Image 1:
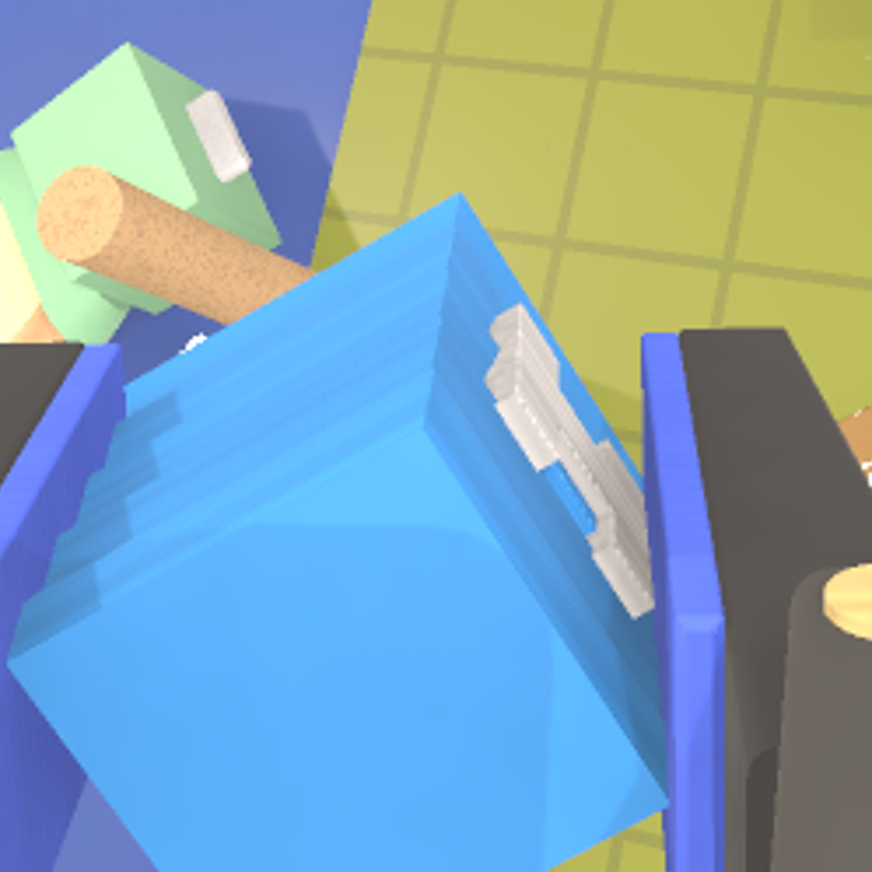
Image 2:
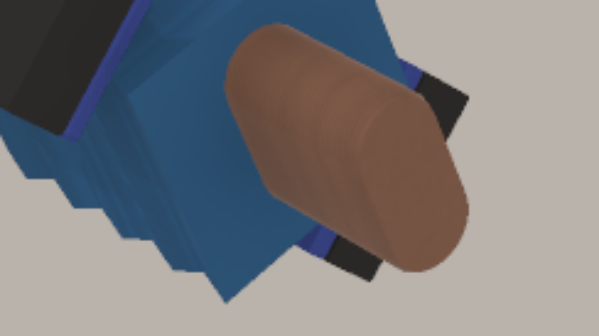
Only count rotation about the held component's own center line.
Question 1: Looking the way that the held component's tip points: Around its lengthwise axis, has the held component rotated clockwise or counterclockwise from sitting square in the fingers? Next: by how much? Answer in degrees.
counterclockwise, 30°
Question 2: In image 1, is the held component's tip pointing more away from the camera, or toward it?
away
